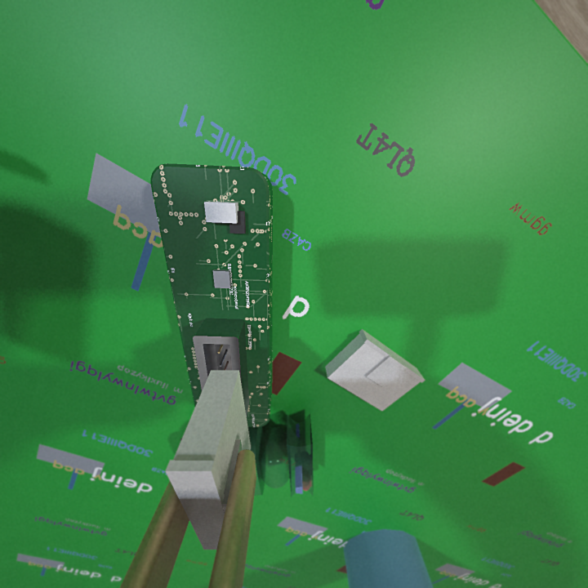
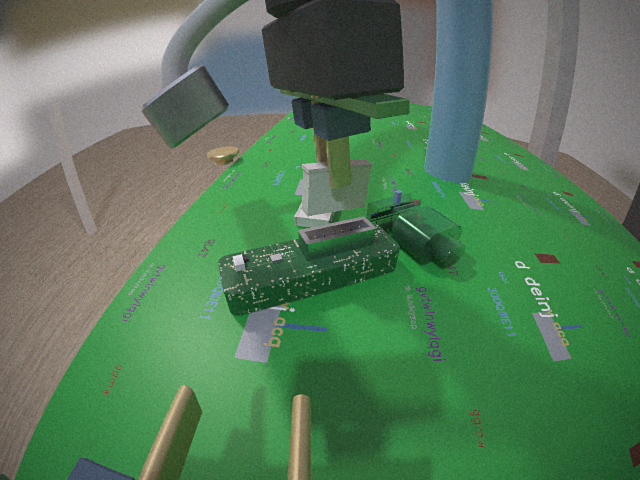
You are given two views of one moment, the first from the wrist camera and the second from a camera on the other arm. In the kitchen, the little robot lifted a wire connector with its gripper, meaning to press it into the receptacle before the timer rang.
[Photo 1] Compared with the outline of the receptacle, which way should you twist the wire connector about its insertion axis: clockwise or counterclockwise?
Twist it clockwise.
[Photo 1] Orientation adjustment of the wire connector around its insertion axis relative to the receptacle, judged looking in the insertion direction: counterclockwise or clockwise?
clockwise
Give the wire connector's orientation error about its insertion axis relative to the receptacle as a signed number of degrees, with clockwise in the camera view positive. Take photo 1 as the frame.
-3°
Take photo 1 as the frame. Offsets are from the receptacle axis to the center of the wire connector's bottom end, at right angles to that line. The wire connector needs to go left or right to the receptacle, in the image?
Left
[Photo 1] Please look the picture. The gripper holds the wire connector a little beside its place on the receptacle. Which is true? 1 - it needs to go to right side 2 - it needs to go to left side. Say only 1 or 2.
2
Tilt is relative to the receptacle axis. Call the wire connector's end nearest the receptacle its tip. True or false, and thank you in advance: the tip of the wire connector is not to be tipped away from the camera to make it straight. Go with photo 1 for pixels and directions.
False
